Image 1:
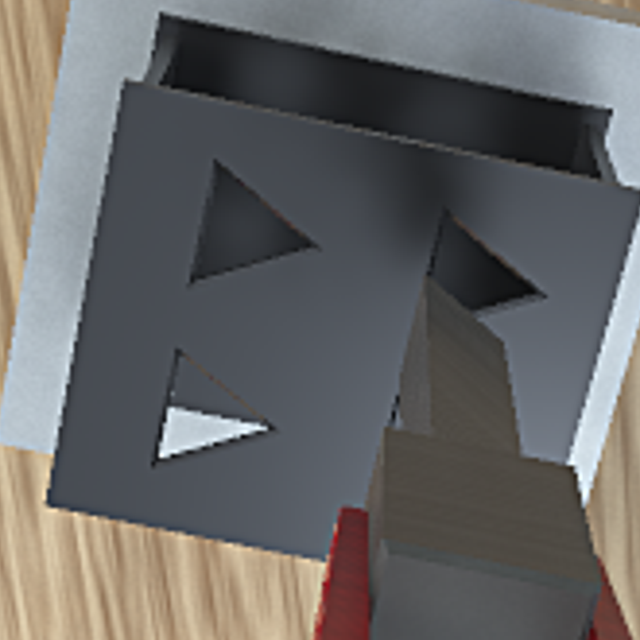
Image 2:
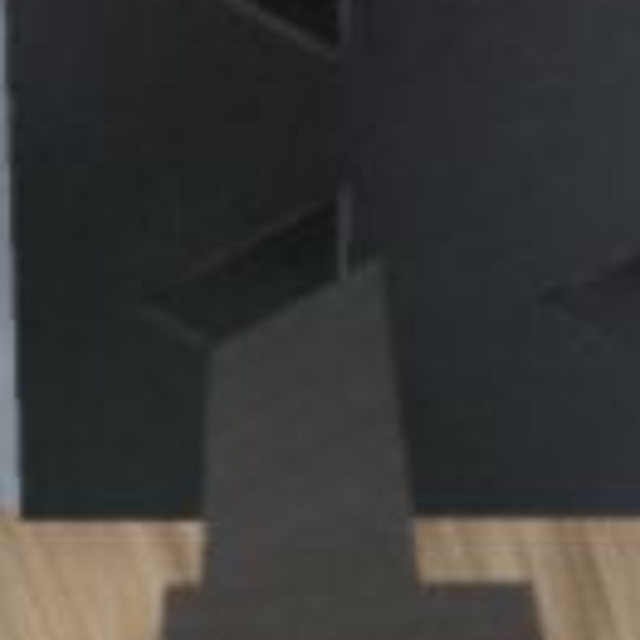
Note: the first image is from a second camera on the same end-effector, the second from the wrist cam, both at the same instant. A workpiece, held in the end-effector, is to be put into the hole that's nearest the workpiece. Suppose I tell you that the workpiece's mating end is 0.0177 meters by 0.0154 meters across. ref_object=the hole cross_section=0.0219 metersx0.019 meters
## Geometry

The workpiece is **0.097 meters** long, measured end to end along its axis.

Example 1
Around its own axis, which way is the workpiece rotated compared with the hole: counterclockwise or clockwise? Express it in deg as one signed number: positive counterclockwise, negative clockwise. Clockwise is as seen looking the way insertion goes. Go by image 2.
0

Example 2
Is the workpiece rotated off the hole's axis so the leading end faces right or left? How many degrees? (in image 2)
1° left

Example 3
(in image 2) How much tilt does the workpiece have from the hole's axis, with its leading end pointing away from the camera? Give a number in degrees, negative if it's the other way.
-4

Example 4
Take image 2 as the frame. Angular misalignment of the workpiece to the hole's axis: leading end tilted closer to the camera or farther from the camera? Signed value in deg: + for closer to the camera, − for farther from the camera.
+4

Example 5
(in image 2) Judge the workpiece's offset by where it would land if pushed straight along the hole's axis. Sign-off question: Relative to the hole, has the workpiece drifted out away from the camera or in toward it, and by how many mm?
In toward the camera, 1.7 mm

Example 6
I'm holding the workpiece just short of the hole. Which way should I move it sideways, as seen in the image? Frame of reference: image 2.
Left.

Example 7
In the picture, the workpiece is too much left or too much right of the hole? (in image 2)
Too much right
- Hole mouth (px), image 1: (467, 281)
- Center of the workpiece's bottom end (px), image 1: (443, 329)
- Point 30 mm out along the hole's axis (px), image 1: (476, 358)
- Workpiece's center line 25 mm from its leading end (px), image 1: (447, 391)
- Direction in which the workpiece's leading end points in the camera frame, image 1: [0.01, -0.23, 0.97]
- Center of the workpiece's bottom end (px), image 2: (322, 349)
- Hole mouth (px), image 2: (274, 305)
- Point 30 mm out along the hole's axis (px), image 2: (270, 411)
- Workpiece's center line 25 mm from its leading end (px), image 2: (329, 466)
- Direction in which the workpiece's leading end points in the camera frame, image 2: [-0.03, -0.31, 0.95]
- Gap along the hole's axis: 18.1 mm
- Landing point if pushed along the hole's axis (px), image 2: (321, 289)
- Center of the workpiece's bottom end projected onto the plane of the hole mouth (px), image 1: (440, 284)

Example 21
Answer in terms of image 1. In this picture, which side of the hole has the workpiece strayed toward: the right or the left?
It has strayed toward the left.

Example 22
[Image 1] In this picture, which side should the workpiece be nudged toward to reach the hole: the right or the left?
It should be nudged toward the right.
